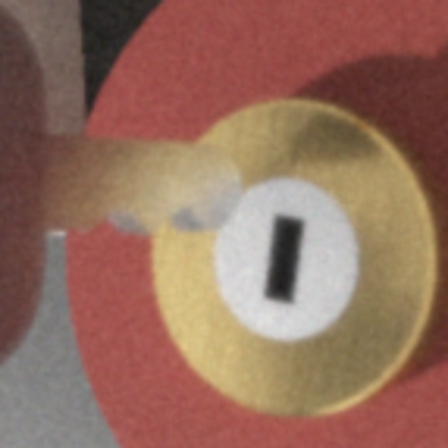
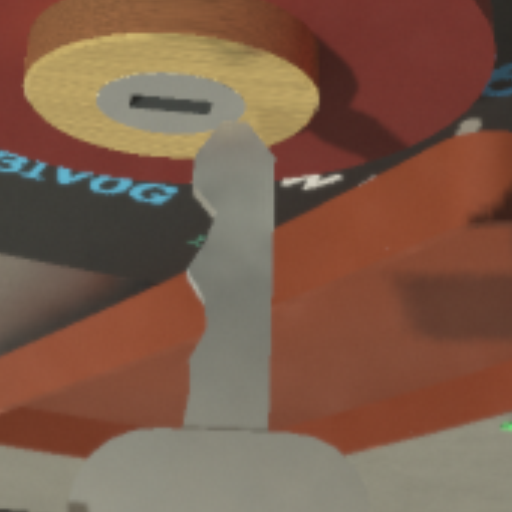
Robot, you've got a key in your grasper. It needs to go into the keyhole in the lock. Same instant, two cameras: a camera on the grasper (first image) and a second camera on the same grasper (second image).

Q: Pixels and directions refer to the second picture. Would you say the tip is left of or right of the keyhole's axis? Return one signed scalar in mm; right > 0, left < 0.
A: 5.3

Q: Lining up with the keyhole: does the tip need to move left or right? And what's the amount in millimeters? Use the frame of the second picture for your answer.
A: left, 5.3 mm
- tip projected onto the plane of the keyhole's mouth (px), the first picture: (248, 189)

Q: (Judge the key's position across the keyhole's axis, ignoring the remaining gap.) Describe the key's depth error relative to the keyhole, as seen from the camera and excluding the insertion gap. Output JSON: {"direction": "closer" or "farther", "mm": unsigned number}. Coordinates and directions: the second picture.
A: {"direction": "closer", "mm": 3.4}

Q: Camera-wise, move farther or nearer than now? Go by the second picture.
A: Farther
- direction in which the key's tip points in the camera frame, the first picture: [0.45, -0.02, 0.89]
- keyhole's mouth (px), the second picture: (170, 104)
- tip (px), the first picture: (227, 189)
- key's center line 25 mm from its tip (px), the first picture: (23, 186)
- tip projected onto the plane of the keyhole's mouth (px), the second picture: (235, 90)
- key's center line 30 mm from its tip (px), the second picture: (220, 499)

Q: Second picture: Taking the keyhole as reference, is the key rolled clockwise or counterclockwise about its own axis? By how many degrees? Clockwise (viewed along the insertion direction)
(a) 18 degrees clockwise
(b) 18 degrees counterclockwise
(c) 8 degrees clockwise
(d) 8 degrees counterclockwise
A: d

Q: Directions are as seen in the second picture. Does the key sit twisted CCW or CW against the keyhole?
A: It sits twisted 8° CCW.
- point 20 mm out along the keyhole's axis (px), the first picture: (145, 270)
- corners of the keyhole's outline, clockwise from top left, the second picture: (131, 93), (213, 101), (208, 114), (128, 107)
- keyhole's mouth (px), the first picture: (284, 259)
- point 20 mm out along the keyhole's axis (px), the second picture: (157, 335)
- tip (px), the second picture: (234, 127)
